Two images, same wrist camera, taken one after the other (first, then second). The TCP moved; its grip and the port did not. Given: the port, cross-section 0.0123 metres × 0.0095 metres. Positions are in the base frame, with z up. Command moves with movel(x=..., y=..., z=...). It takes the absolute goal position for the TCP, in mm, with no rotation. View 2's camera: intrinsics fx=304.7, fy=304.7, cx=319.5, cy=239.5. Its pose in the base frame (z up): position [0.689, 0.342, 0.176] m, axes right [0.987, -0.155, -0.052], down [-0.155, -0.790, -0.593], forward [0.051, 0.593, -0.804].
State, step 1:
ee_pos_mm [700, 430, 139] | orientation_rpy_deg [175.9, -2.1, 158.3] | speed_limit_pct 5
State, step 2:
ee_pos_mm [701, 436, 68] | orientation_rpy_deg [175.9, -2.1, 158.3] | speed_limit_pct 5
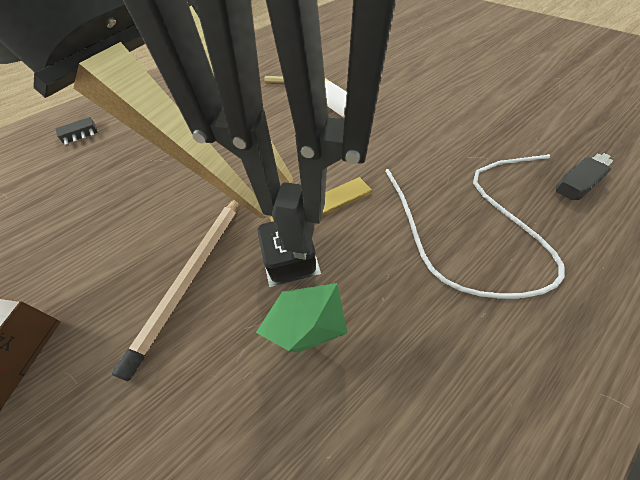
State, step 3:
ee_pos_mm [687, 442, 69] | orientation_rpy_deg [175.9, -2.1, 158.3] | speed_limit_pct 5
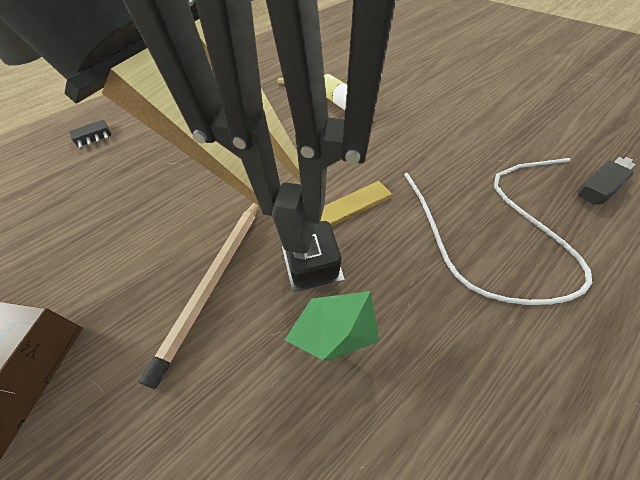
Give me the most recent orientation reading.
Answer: [175.9, -2.1, 158.3]

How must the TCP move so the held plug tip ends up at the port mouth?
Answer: movel(x=692, y=444, z=69)

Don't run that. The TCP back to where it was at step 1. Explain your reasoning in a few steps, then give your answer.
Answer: Now at [687, 442, 69]
Move by [13, -12, 70]
x: 687 + 13 = 700
y: 442 - 12 = 430
z: 69 + 70 = 139
=> movel(x=700, y=430, z=139)
